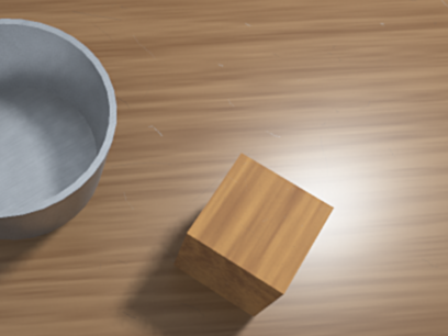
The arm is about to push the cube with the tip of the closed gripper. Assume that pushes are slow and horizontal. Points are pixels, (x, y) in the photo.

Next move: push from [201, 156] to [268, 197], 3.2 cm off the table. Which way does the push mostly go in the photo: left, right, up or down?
right

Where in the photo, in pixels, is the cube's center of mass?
[248, 238]

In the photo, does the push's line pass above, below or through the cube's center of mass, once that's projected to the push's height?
Above it

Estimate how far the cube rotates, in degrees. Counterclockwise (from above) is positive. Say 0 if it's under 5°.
-29
